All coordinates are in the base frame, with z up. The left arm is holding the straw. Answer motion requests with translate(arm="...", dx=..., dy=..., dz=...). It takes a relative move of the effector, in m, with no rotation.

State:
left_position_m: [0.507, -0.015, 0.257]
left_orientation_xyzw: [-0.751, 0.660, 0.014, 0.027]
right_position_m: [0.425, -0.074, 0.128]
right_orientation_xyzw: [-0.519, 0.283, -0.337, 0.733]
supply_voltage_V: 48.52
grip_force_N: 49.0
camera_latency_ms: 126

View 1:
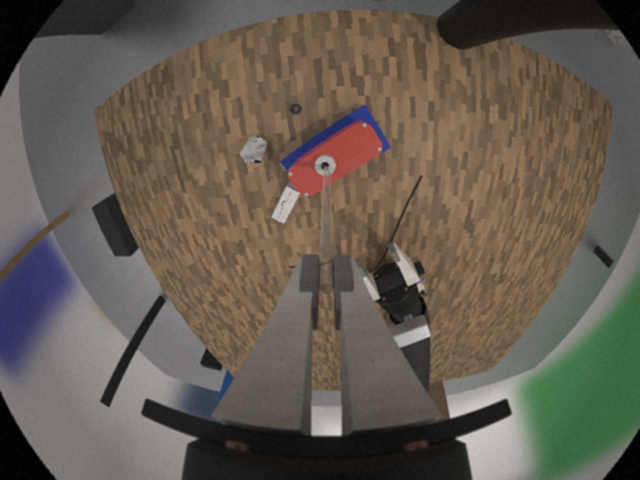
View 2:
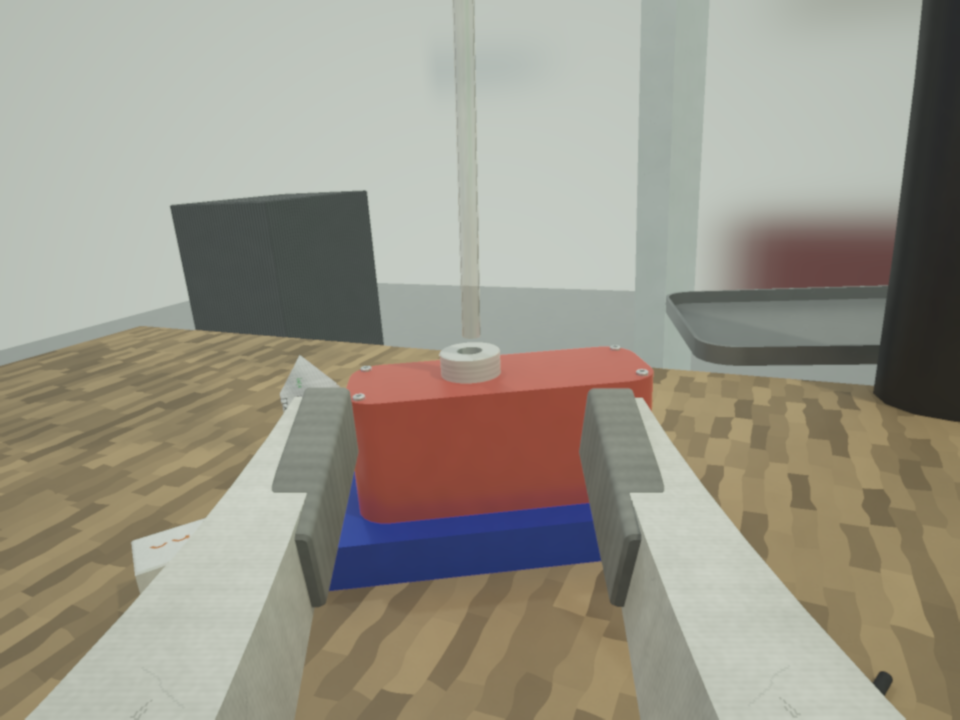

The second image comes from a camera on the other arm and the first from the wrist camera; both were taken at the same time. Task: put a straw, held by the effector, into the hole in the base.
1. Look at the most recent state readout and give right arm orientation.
[-0.519, 0.283, -0.337, 0.733]
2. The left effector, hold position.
translate(arm="left", dx=0.000, dy=0.000, dz=0.000)
